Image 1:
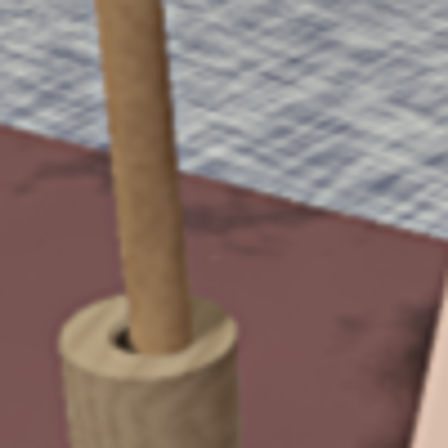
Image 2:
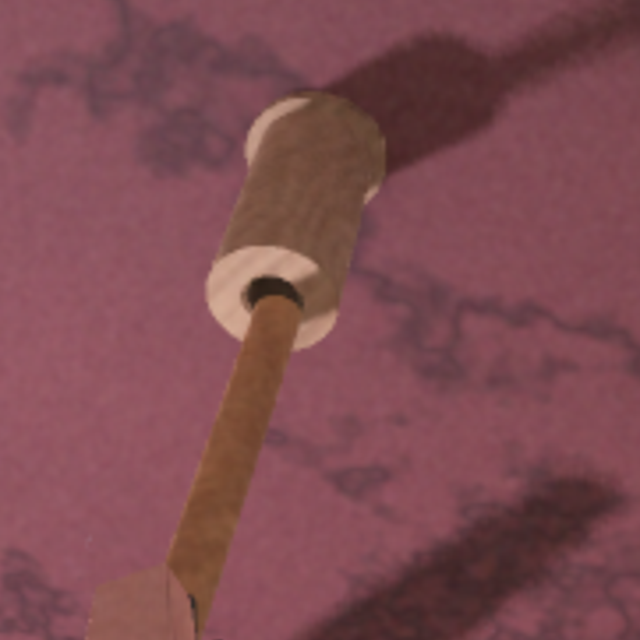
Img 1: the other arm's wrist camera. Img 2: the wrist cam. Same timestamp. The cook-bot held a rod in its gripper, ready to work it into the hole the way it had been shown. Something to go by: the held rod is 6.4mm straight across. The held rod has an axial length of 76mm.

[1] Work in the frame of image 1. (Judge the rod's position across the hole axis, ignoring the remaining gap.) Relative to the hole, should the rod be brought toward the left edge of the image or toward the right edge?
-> It should be brought toward the left edge.

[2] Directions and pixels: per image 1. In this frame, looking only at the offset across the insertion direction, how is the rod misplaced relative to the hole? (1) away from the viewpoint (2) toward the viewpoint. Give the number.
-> 2

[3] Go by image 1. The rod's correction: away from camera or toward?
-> Away from the camera.

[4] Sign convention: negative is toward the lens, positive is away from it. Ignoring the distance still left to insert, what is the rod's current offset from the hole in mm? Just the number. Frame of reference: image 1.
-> -1.8
